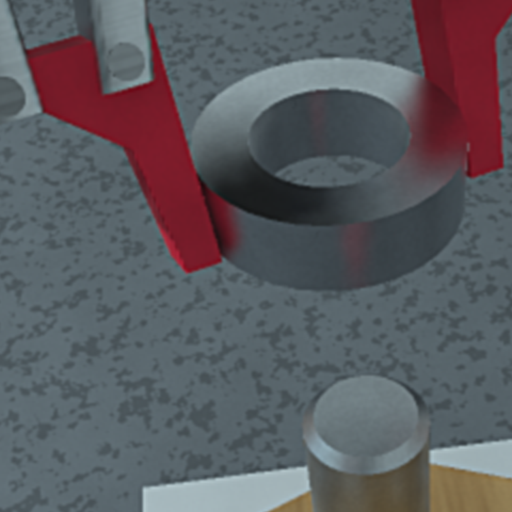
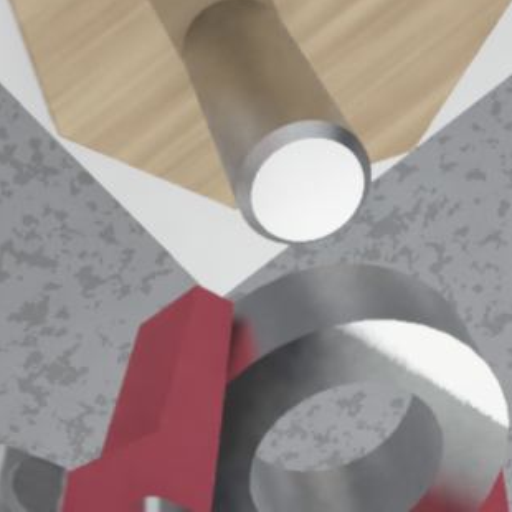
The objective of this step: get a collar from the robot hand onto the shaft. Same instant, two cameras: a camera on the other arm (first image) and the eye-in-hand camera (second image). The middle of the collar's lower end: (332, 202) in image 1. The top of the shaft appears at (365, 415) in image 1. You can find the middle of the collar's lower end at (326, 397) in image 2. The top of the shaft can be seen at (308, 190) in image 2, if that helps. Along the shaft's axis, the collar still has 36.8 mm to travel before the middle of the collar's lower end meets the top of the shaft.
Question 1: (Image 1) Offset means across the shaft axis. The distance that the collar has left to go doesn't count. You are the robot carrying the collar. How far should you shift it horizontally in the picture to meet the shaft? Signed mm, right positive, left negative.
+3 mm
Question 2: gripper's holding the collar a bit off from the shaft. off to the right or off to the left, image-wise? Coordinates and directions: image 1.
to the left
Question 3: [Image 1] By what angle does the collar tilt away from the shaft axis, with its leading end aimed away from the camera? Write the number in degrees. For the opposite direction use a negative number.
-2
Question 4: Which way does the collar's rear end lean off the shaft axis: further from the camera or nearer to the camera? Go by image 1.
Further
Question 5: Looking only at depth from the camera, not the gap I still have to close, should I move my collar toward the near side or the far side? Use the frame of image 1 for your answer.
Toward the near side.
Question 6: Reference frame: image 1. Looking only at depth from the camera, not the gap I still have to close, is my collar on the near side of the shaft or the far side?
It's on the far side.
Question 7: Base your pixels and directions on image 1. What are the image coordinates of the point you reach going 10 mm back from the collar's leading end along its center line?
(329, 144)
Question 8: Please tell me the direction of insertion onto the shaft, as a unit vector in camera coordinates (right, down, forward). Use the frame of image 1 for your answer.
[0.04, 0.60, 0.80]
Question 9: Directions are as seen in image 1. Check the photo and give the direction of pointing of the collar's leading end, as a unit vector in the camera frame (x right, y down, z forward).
[0.03, 0.63, 0.77]
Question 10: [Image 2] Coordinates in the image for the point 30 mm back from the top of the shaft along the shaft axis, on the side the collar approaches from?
(366, 304)
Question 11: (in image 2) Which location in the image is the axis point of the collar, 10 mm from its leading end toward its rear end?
(345, 455)
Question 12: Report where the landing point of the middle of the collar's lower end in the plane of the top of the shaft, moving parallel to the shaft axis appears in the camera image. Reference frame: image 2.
(263, 239)
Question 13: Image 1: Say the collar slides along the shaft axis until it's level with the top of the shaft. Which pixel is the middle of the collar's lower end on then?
(345, 371)
